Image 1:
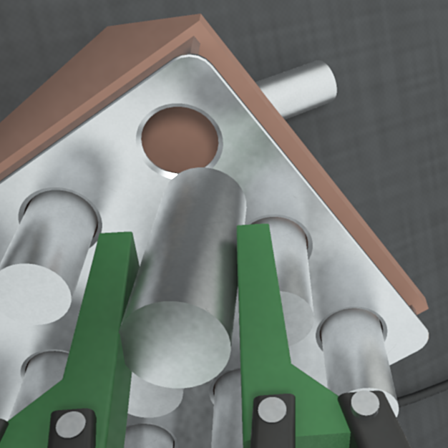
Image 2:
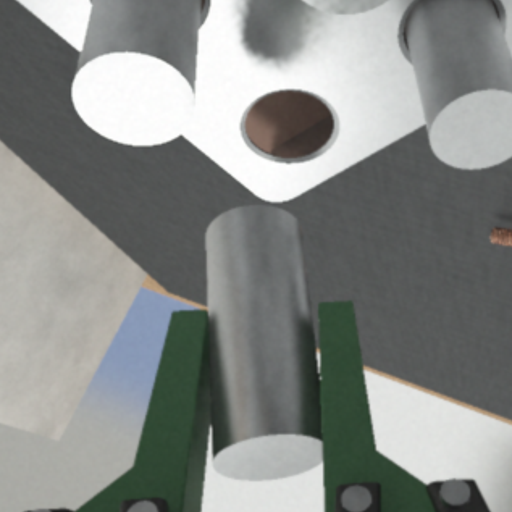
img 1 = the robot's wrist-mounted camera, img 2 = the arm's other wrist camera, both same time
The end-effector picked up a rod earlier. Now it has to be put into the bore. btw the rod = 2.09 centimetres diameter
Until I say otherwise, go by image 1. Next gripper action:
Tilt the rod's tail end 3° to the right and 2° away from the viewer, pivoting on its tip. Shift the rod 0.88 cm to the left and 0.23 cm away from the viewer. Then push it straight in.

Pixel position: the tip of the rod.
(204, 204)

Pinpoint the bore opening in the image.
(179, 142)

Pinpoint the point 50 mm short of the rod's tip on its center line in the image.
(175, 341)

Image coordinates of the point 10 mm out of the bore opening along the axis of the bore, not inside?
(176, 159)

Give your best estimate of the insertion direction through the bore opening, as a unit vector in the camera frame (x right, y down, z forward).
[-0.05, -0.51, 0.86]

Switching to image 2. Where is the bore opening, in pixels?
(290, 128)

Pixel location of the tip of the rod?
(254, 235)

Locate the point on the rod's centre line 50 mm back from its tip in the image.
(270, 452)

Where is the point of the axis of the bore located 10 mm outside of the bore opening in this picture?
(291, 156)

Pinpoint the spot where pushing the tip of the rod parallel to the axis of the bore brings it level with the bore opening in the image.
(253, 131)

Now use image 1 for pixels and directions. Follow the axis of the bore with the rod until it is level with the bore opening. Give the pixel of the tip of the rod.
(211, 140)
